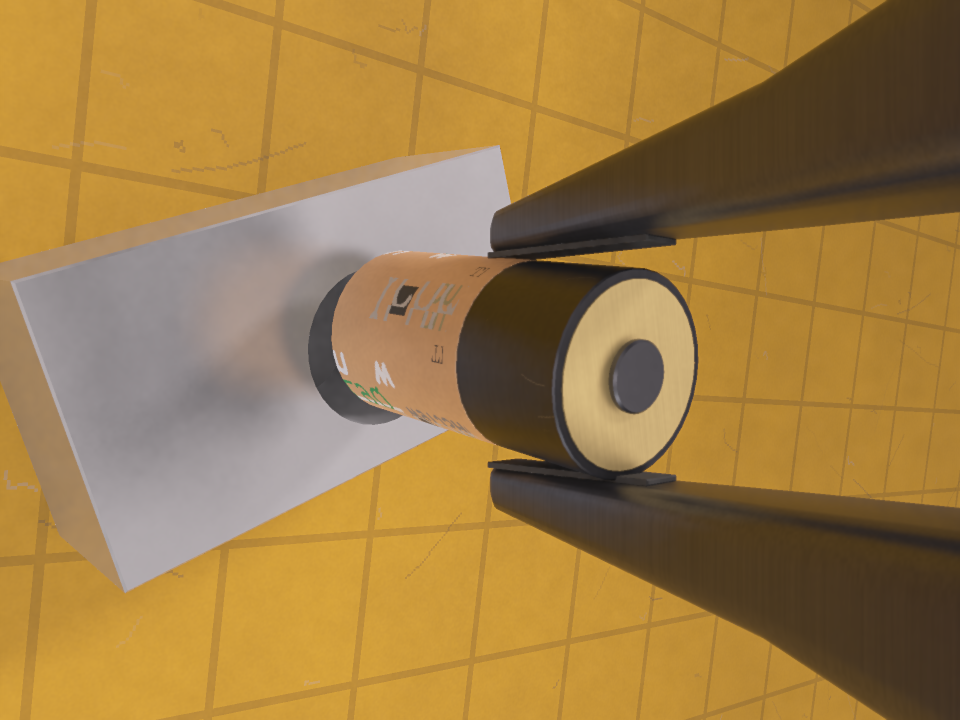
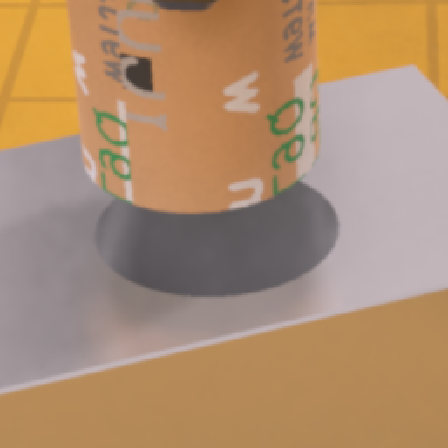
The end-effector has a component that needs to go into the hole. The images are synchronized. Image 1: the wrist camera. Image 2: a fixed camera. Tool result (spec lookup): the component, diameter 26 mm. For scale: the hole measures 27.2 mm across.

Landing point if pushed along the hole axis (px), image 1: (373, 327)
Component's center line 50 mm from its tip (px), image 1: (632, 375)
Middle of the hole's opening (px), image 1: (378, 346)
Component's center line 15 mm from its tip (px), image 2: (193, 30)
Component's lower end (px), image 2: (201, 150)
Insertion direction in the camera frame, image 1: [-0.64, -0.10, 0.76]

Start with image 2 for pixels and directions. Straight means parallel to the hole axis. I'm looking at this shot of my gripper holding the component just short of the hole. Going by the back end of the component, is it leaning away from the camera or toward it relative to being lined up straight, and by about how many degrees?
Toward the camera, 2°
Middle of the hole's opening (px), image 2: (216, 228)
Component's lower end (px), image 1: (400, 330)
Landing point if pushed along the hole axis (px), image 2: (204, 213)
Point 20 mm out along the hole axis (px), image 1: (450, 358)
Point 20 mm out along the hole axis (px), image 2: (208, 68)
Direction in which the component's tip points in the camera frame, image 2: [0.06, 0.81, 0.58]
